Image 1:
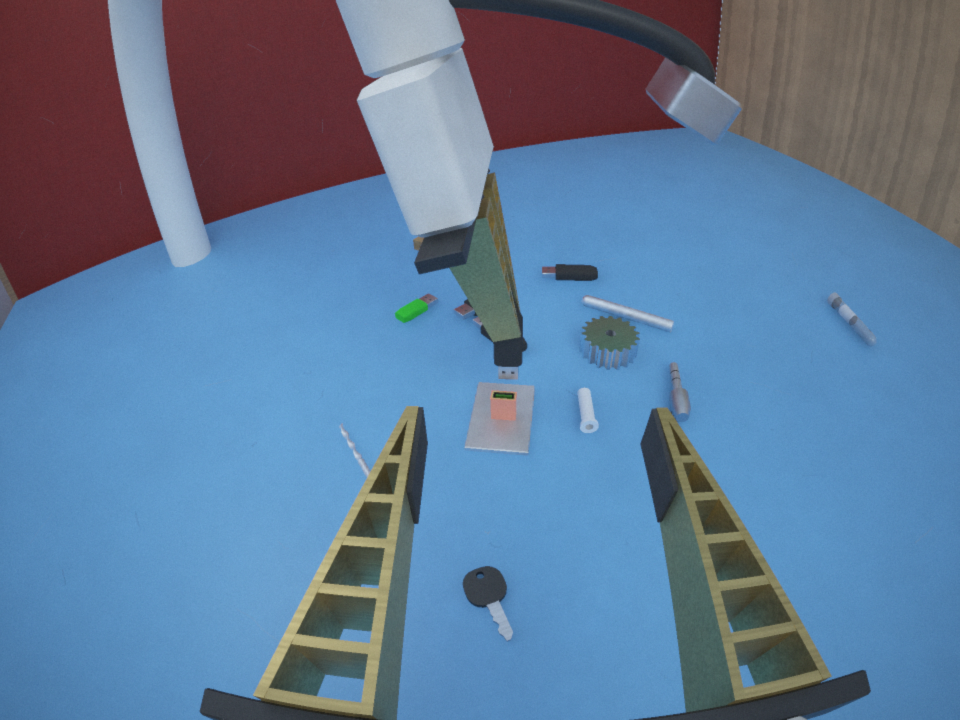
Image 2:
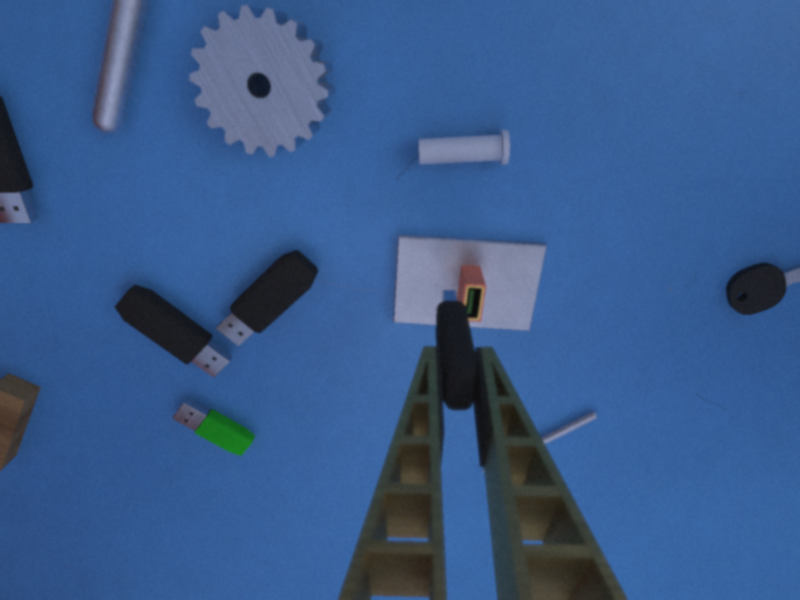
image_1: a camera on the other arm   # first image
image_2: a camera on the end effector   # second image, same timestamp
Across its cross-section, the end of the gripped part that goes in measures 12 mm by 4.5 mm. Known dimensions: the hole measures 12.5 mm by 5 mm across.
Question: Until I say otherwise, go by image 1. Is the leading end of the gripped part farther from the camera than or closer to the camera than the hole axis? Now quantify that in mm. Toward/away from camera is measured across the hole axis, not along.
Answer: 9.3 mm farther
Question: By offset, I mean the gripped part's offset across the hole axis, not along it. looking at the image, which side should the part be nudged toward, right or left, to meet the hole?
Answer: left
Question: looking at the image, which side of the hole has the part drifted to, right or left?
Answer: right
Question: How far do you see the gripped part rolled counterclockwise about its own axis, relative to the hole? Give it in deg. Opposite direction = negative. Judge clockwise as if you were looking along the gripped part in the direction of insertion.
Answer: 3
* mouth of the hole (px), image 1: [503, 395]
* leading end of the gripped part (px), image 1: [508, 377]
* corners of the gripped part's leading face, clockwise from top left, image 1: [498, 374], [518, 374], [518, 379], [498, 379]
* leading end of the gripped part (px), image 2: [448, 305]
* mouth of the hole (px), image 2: [473, 303]
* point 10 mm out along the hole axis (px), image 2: [476, 316]
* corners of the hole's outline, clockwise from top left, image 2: [468, 287], [482, 288], [477, 318], [464, 317]
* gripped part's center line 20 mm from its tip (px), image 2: [452, 334]
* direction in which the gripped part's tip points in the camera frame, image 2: [0.03, -0.46, 0.89]
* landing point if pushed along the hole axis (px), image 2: [447, 296]
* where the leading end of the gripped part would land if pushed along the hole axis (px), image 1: [508, 384]
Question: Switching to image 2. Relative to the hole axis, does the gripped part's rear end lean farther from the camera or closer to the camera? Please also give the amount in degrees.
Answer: 0°
